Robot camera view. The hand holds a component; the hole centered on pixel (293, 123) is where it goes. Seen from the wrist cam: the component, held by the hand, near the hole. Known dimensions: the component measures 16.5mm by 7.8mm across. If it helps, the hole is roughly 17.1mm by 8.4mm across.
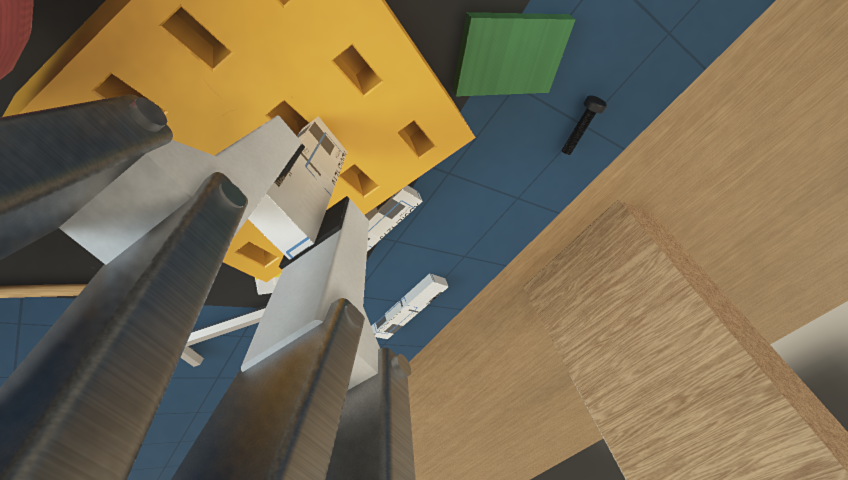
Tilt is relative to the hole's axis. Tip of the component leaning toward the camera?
No
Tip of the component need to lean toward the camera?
Yes
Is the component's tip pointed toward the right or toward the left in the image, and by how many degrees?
Toward the right, 13°
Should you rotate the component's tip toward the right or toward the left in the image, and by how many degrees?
Toward the left, 13°
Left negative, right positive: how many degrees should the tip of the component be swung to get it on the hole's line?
-13°
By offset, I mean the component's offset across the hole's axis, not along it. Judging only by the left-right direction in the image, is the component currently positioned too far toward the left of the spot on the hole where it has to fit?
No
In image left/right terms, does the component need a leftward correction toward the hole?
Yes
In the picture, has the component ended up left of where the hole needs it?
No
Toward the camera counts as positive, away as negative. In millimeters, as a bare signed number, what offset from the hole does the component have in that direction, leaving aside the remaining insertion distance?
-7
